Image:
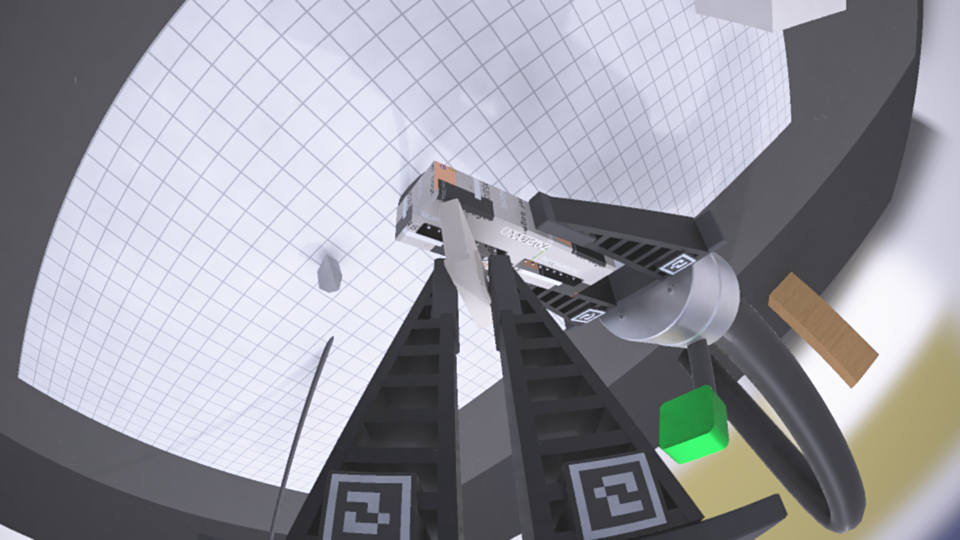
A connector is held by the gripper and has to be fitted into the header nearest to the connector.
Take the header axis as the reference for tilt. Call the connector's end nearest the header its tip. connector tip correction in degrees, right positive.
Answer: 5

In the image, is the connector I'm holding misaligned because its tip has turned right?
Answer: No

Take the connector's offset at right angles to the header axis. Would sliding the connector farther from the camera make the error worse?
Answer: No

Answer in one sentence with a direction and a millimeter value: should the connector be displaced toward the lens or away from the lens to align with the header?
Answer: It should be displaced 6.4 mm away from the lens.

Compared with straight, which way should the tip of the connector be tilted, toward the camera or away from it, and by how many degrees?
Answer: Toward the camera, 7°

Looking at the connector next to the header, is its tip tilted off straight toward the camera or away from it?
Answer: Its tip is tilted off away from the camera.

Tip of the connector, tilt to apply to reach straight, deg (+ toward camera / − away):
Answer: 7°

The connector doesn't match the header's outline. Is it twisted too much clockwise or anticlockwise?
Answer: clockwise

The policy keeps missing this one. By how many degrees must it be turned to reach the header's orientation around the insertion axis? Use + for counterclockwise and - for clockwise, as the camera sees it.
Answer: 42°

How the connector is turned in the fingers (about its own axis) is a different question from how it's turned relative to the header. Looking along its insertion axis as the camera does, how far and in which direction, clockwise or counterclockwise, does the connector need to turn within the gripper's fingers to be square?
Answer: It needs to turn 14° clockwise in the fingers.
